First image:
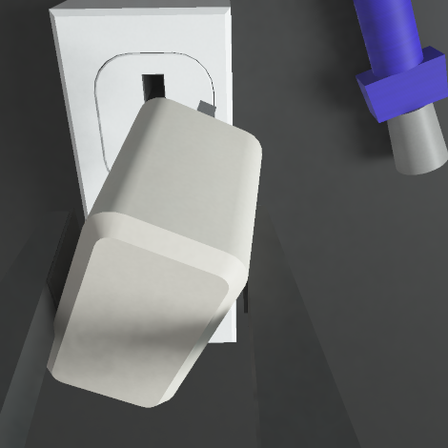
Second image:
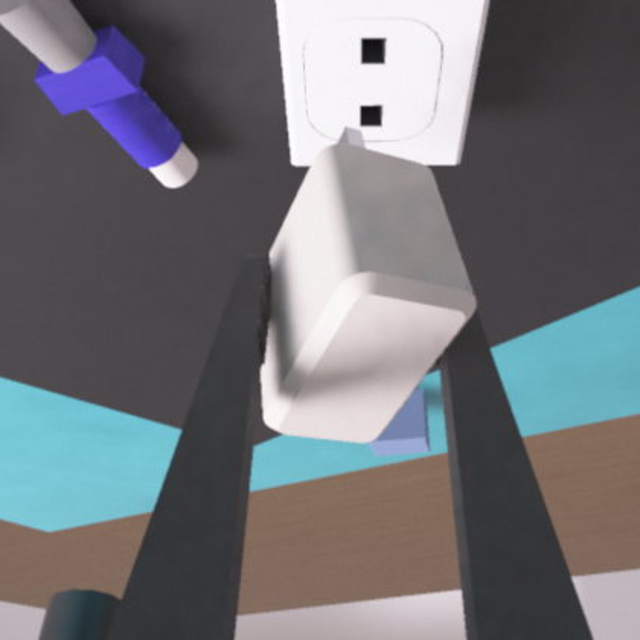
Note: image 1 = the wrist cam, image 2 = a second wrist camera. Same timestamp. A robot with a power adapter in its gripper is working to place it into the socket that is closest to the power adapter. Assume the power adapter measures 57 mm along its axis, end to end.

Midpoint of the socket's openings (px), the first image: (157, 127)
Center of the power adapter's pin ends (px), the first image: (188, 149)
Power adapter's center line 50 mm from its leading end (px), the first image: (141, 302)
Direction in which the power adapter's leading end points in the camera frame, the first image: [0.09, -0.65, 0.75]
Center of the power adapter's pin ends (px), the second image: (329, 174)
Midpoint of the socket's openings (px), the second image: (372, 85)
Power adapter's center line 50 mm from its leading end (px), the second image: (360, 344)
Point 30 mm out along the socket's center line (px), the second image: (375, 178)
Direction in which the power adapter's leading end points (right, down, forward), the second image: [-0.14, -0.68, 0.72]
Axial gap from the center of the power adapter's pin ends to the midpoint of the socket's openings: 26.3 mm
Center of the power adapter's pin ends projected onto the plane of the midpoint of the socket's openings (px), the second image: (330, 94)
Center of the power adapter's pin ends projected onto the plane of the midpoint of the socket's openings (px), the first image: (193, 116)

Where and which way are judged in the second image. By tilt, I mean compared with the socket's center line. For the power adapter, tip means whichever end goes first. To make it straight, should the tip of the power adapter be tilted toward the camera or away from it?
The tip should be tilted 11.1° toward the camera.

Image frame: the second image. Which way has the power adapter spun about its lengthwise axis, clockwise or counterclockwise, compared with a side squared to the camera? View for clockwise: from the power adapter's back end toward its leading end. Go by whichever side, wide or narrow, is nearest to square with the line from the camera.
Clockwise

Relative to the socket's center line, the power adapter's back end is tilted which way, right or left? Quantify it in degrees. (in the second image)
Right, 7.4 deg

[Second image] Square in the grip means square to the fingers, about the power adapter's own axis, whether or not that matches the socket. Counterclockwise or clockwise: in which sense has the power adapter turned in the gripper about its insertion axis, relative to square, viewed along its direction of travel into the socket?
Clockwise

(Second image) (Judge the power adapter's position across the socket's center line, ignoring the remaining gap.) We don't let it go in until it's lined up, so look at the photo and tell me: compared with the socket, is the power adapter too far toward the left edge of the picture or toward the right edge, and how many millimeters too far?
Toward the left edge, 10.6 mm

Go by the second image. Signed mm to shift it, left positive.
-10.6 mm

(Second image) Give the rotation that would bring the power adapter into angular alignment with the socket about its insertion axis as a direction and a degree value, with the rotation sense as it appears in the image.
anticlockwise 24.0 deg

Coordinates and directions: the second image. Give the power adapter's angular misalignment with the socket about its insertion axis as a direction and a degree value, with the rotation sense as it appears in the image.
clockwise 24.0 deg

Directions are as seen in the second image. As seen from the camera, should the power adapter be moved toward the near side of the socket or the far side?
near

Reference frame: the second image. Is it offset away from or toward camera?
Away
